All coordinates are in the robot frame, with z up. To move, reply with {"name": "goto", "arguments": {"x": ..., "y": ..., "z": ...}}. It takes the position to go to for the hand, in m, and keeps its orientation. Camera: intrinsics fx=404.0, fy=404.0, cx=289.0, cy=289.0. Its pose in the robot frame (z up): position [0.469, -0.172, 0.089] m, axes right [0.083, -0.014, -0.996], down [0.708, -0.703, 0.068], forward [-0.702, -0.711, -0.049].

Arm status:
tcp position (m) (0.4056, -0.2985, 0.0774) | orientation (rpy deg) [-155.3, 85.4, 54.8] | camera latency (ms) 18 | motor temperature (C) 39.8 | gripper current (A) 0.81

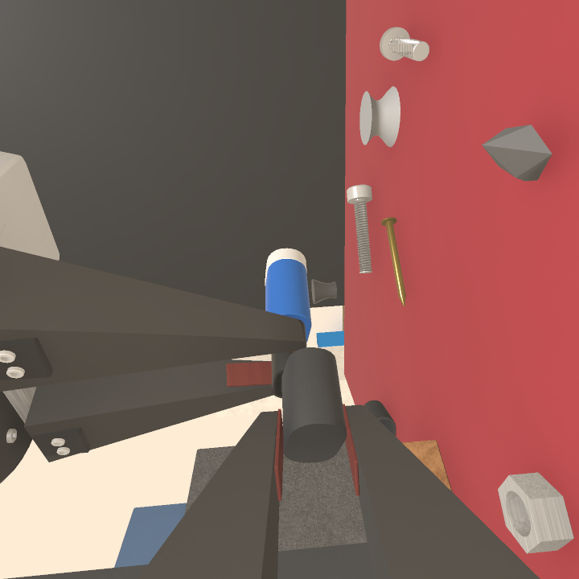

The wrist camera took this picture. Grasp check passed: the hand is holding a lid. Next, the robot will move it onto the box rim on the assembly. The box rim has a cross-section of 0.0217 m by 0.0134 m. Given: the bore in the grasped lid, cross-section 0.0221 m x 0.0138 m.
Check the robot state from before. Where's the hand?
(0.4056, -0.2985, 0.0774)
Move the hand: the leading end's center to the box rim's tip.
{"name": "goto", "arguments": {"x": 0.4038, "y": -0.3108, "z": 0.0840}}
